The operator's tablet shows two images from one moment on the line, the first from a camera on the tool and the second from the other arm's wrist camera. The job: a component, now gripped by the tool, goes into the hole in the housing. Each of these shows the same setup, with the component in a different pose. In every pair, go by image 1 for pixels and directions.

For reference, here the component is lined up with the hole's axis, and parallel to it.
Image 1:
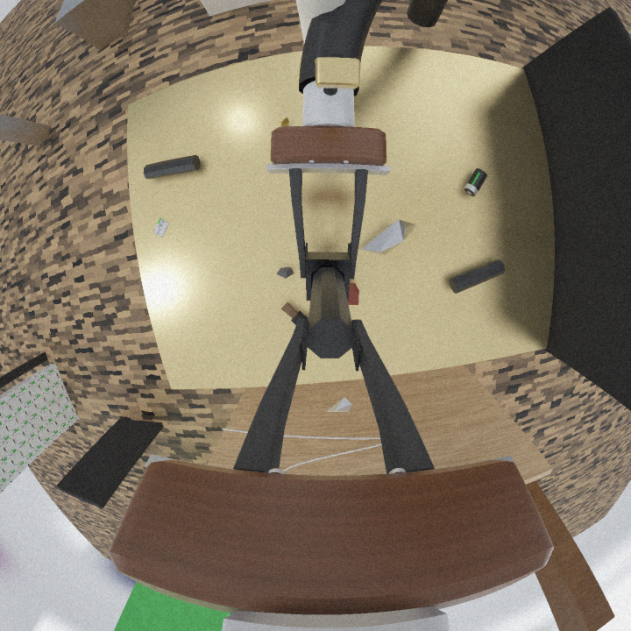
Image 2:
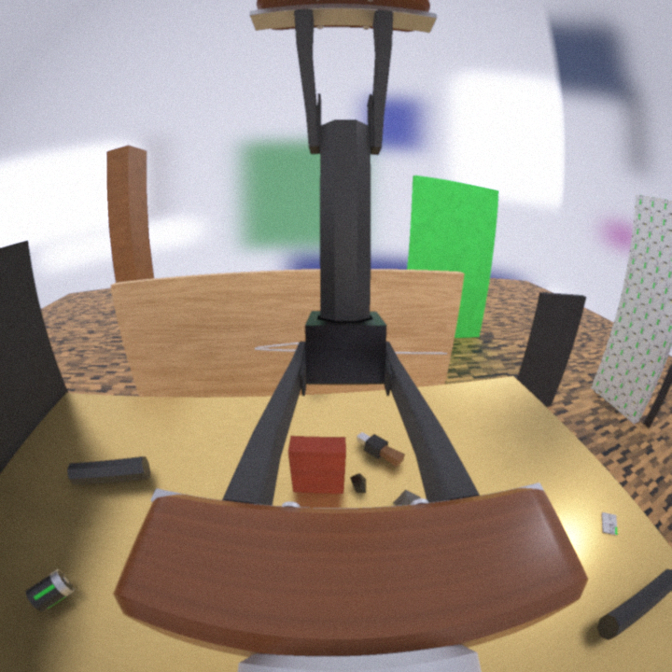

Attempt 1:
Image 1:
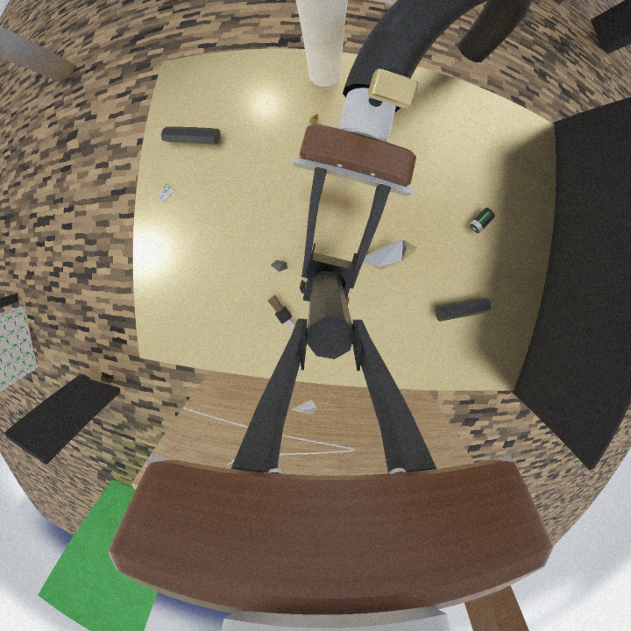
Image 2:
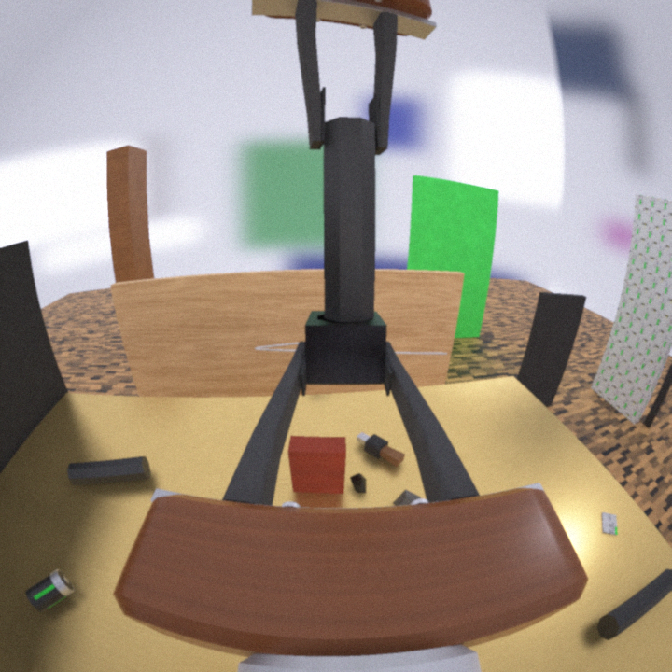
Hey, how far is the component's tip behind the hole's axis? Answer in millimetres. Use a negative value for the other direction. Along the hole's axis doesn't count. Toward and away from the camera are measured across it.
-0.5
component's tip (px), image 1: [326, 285]
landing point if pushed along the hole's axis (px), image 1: [326, 285]
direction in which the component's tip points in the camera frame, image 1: [0.01, -0.39, 0.92]
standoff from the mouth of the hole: 0.8 mm

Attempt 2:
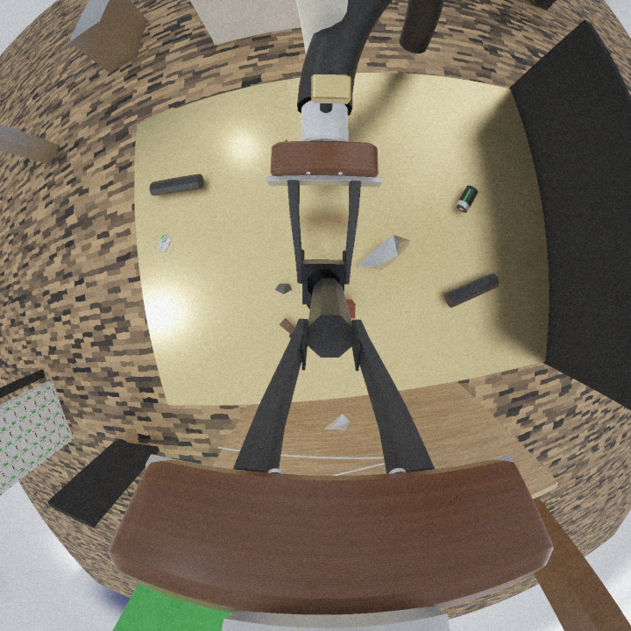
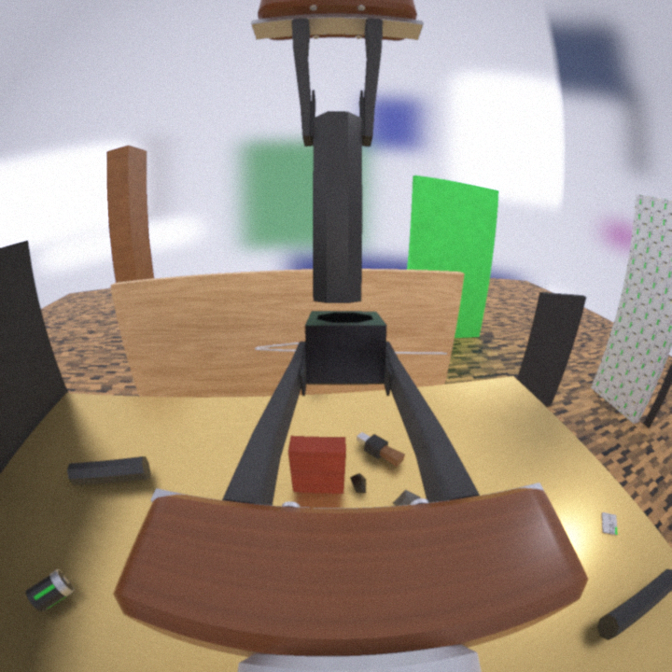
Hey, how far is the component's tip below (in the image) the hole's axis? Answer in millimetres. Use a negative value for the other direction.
5.5
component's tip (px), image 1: [327, 292]
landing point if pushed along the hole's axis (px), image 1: [327, 289]
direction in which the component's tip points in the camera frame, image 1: [0.03, -0.32, 0.95]
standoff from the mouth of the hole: 9.4 mm

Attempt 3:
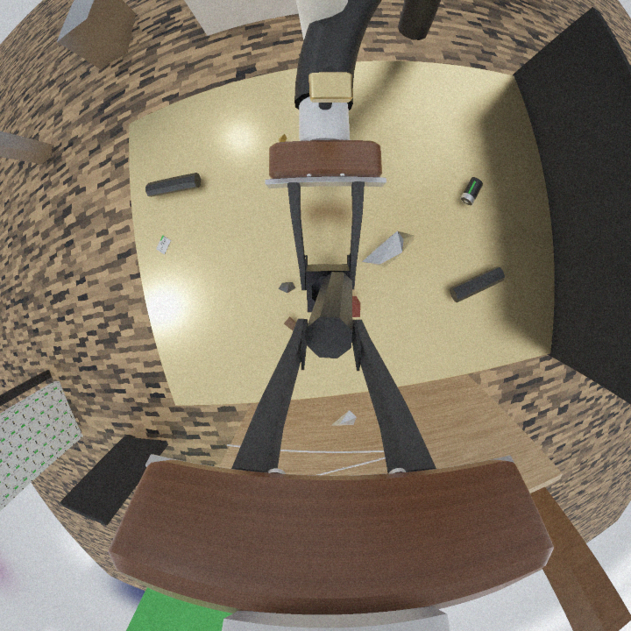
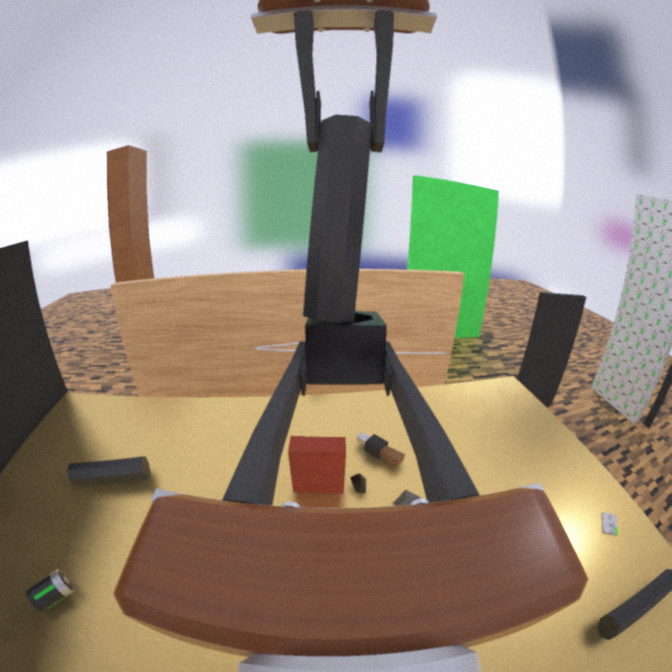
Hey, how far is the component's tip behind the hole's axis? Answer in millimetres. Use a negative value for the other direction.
-5.5
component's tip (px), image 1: [337, 286]
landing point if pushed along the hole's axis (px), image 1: [337, 285]
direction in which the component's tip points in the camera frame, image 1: [0.12, -0.38, 0.92]
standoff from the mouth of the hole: 1.5 mm

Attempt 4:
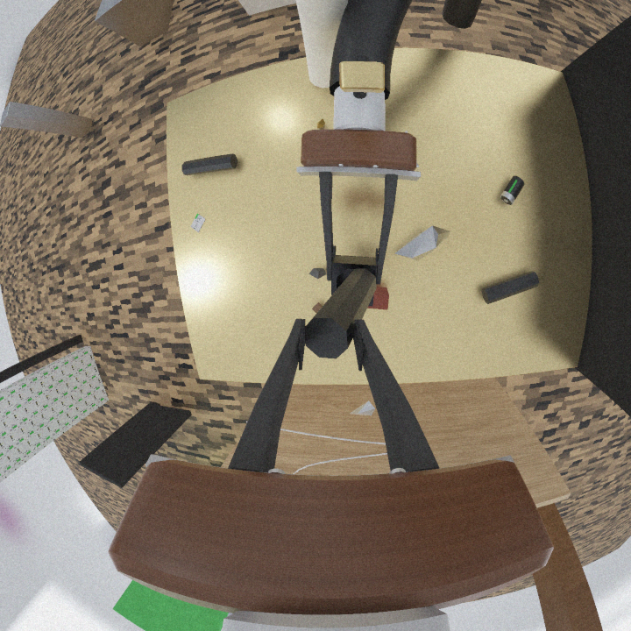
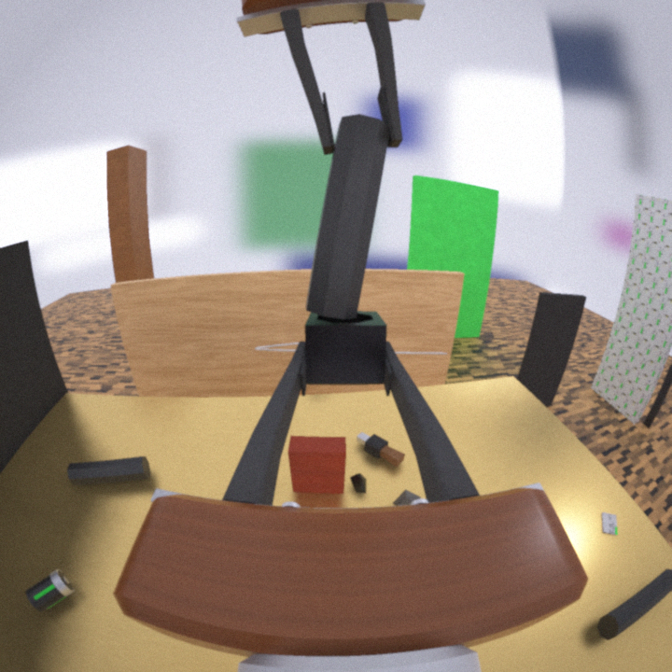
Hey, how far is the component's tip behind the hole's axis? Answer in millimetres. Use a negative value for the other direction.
-4.5
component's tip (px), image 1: [361, 282]
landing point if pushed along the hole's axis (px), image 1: [361, 281]
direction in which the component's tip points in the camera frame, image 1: [0.34, -0.41, 0.85]
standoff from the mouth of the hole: 3.6 mm

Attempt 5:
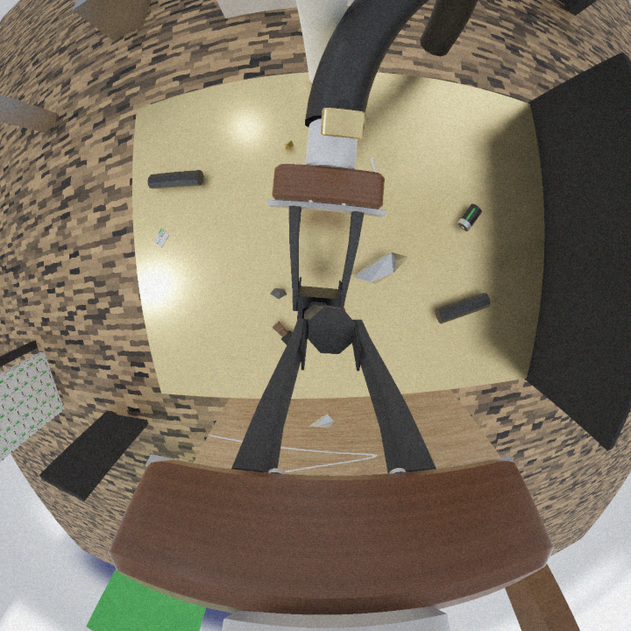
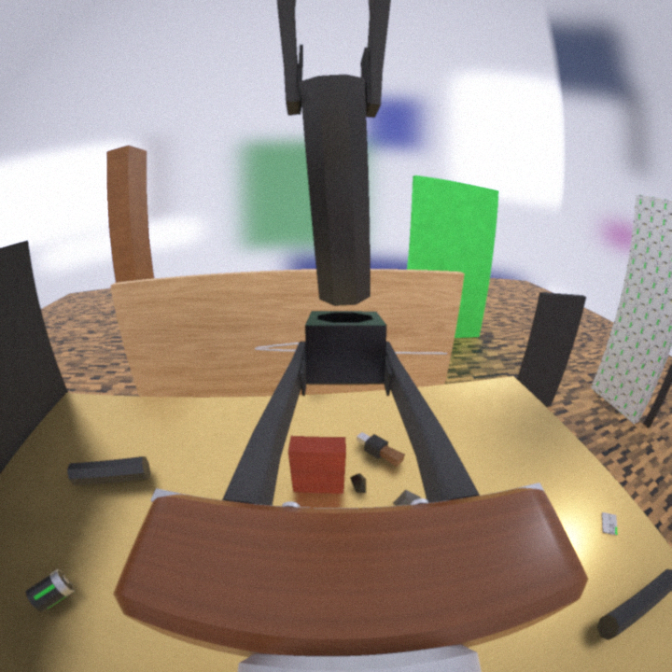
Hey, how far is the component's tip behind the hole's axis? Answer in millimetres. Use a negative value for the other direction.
-4.6
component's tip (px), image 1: [318, 318]
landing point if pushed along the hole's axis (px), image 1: [318, 312]
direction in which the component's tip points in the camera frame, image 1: [-0.06, -0.06, 1.00]
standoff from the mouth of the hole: 14.8 mm
